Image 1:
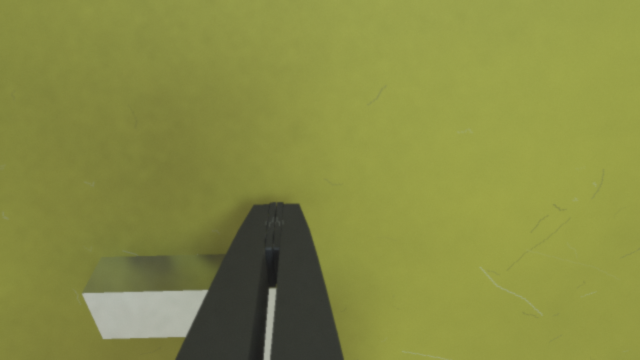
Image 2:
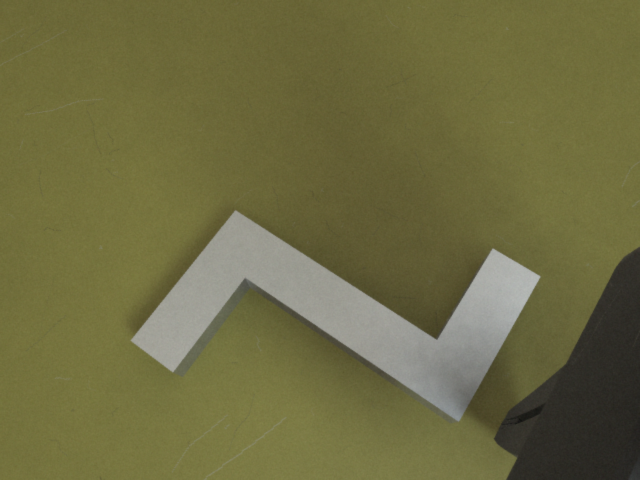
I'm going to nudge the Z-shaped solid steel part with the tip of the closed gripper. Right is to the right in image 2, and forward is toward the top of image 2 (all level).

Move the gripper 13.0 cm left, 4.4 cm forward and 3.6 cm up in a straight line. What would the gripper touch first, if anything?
The Z-shaped solid steel part
